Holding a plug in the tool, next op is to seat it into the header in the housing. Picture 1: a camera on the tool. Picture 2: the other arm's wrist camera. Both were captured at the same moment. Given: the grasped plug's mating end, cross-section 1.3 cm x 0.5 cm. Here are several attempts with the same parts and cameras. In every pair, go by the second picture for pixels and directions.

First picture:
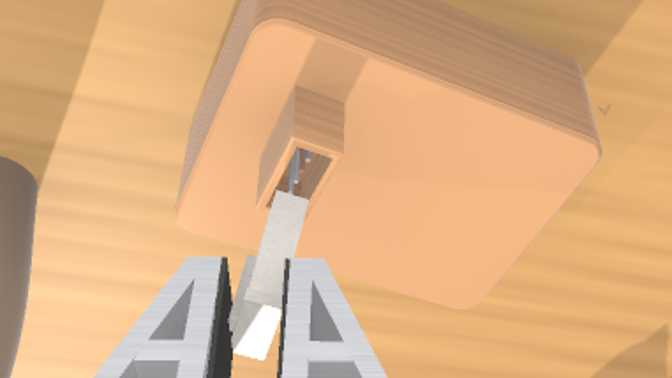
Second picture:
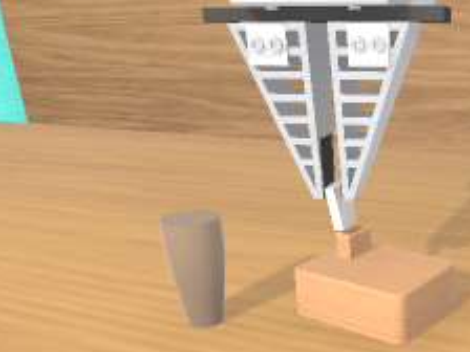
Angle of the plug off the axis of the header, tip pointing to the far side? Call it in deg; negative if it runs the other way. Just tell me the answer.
2
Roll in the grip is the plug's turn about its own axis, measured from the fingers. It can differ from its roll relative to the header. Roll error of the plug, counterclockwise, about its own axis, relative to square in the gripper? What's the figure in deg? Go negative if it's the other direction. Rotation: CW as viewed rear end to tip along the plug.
-14
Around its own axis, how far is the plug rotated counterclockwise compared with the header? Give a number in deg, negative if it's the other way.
9
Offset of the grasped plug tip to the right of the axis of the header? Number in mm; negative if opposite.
-3

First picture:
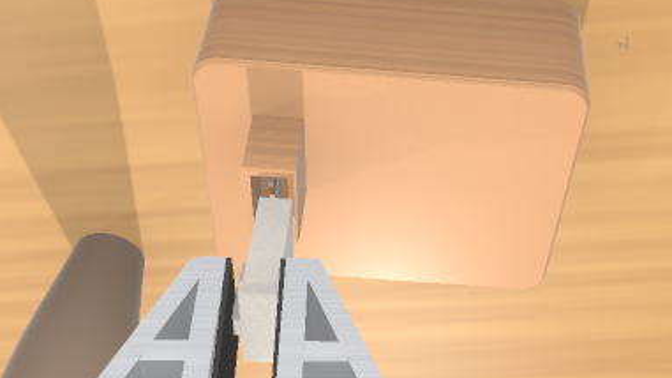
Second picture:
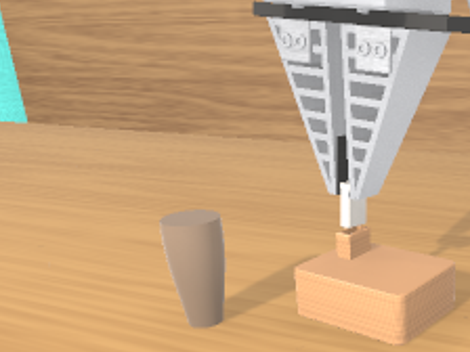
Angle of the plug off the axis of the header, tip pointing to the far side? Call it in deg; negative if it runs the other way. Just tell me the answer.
-3
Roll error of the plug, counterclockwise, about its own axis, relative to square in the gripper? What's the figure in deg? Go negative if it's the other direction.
0
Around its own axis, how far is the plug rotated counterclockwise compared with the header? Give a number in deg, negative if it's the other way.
0
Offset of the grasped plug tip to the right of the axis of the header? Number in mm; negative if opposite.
0

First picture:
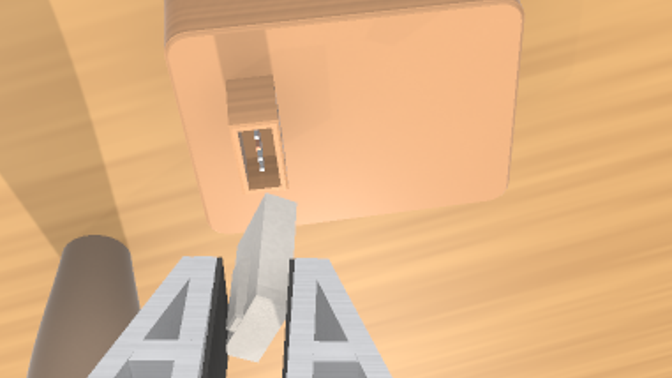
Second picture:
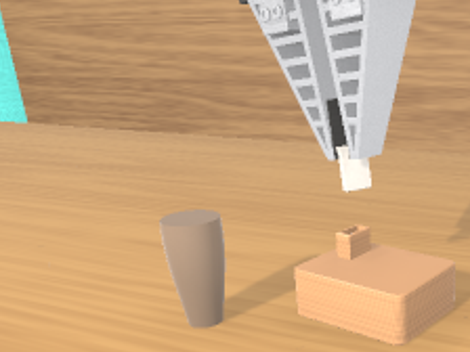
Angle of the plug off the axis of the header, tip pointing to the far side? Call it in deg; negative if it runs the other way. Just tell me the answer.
-6
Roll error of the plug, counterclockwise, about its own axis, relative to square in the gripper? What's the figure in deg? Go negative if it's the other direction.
-23
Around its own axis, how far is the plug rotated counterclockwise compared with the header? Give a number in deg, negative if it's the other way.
-28
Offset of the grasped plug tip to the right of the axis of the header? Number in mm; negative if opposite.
3

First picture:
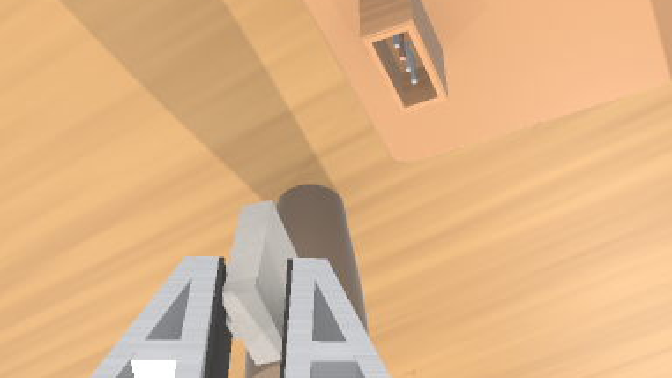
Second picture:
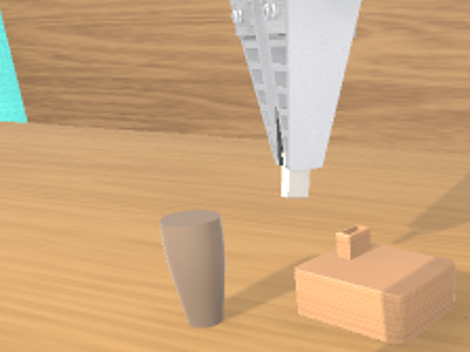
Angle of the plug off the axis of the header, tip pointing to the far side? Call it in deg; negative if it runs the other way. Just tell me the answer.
-7
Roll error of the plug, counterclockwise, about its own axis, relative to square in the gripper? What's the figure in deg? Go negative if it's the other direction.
19
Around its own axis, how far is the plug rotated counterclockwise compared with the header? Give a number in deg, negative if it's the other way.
-6
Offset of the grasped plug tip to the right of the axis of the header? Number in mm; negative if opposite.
-27
